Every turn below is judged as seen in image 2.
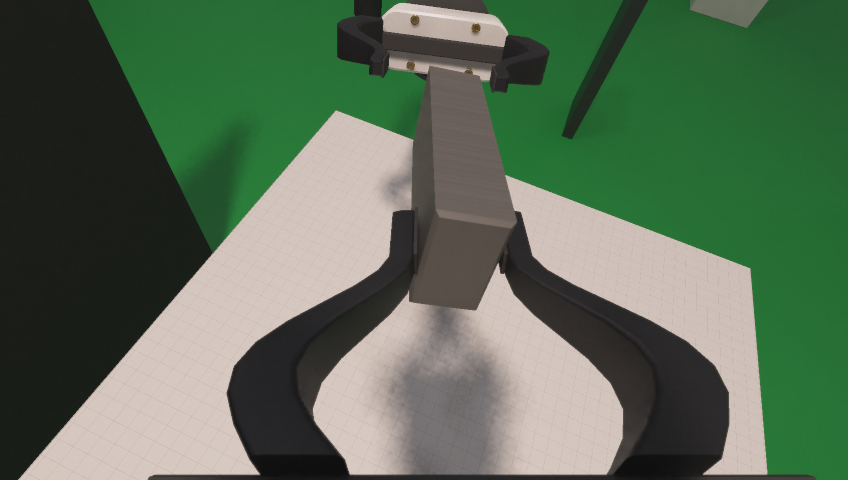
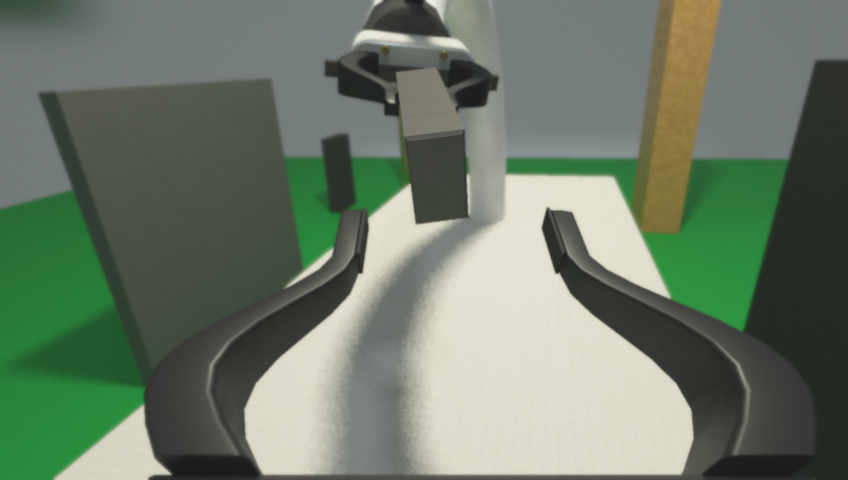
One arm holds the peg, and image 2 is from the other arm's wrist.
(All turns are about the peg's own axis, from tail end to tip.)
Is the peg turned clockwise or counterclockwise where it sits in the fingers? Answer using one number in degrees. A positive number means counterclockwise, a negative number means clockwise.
+12
